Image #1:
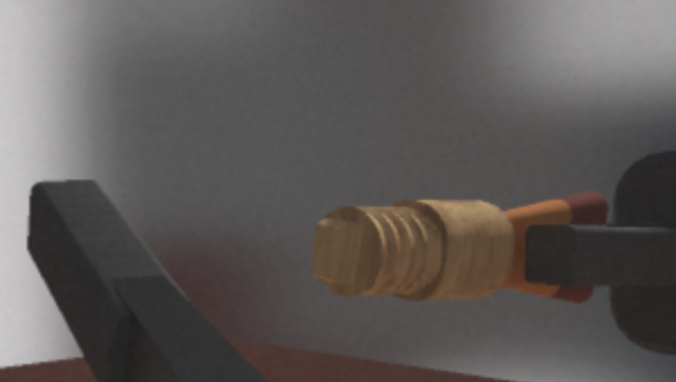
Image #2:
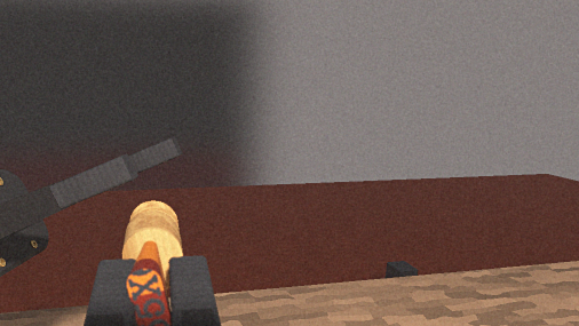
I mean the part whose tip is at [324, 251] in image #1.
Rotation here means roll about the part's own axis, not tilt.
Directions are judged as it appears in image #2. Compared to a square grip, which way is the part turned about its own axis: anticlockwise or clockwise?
Anticlockwise
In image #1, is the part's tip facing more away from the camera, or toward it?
Toward
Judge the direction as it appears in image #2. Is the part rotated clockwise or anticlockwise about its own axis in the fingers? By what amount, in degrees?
Anticlockwise, 9 deg
